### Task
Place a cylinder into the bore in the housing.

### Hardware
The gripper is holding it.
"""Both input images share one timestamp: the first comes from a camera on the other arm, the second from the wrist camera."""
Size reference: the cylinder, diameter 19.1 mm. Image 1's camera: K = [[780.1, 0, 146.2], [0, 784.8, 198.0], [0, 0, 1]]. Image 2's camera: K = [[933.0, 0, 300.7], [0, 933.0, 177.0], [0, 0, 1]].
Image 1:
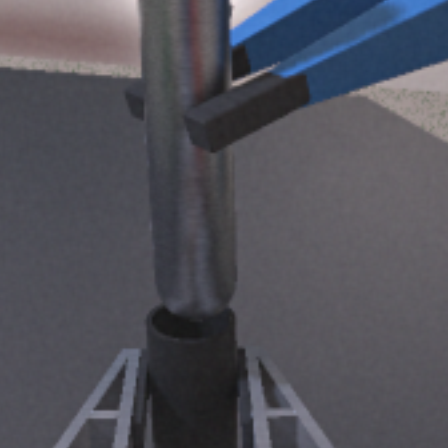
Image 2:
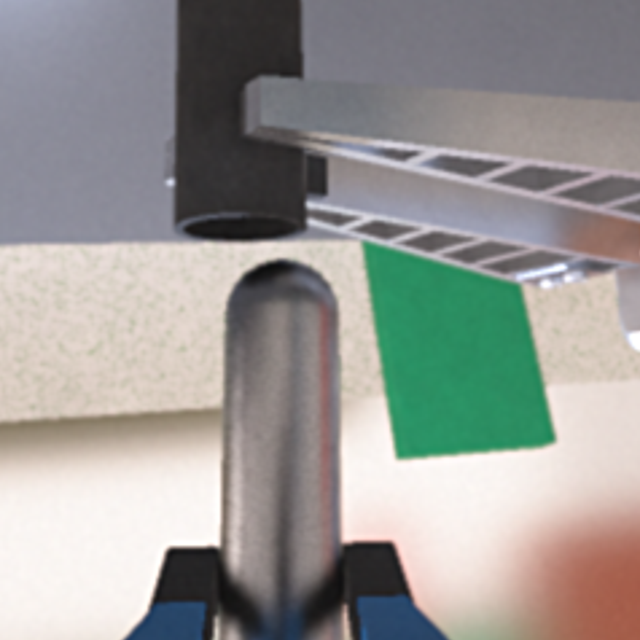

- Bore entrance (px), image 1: (190, 319)
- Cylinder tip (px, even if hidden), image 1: (197, 314)
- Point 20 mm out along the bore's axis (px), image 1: (188, 244)
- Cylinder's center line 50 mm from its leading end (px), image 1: (188, 106)
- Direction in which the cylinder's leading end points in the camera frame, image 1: [0.06, 0.94, 0.33]
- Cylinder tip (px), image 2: (282, 260)
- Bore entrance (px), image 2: (240, 229)
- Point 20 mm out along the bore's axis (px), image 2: (241, 350)
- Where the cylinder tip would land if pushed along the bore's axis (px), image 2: (282, 231)
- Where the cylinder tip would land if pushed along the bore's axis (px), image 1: (197, 333)
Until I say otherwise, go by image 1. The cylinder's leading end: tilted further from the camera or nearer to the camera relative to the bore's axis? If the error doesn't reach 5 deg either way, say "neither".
neither
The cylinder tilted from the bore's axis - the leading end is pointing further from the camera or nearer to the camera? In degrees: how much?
Nearer, 1 deg
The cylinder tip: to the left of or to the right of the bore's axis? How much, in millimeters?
Right, 1.6 mm
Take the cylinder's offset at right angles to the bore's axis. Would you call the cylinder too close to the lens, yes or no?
Yes
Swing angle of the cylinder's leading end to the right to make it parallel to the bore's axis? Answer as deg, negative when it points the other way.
-1
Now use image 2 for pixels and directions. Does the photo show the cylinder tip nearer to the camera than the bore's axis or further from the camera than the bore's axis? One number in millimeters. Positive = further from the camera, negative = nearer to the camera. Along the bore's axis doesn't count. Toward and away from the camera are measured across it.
+1.9
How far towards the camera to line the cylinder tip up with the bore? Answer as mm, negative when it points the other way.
+1.9
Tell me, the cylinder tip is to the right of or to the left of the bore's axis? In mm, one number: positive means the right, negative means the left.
+6.9
